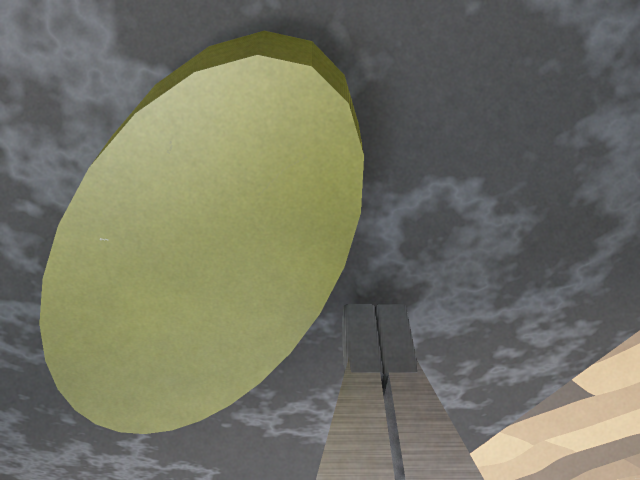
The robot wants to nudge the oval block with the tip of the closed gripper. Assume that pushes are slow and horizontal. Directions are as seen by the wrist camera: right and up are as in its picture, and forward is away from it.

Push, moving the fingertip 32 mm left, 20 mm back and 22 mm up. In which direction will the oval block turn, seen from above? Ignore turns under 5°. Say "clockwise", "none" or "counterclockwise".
counterclockwise

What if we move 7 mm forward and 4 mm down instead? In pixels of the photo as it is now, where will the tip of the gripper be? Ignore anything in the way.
(370, 326)

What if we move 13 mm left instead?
(328, 317)

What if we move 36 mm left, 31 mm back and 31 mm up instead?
(222, 199)
